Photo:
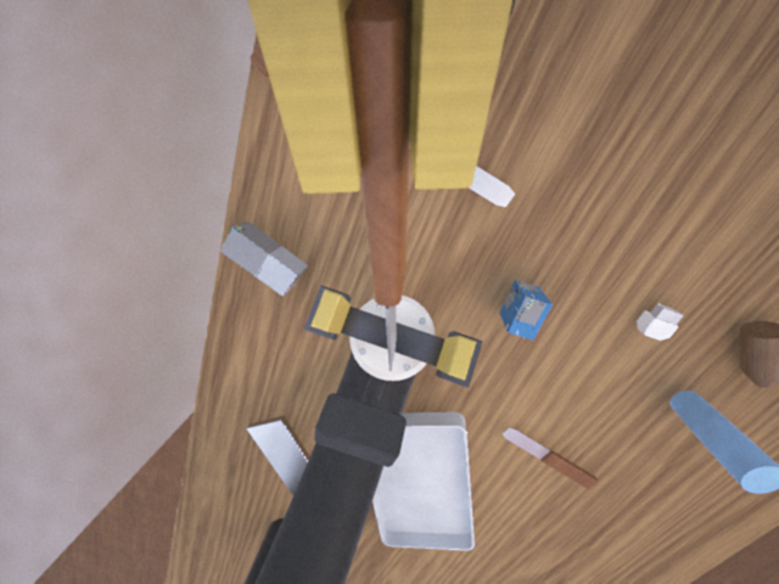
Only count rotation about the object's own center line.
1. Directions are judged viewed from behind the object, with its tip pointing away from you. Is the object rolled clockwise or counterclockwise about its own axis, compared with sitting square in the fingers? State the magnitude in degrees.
clockwise, 9 degrees
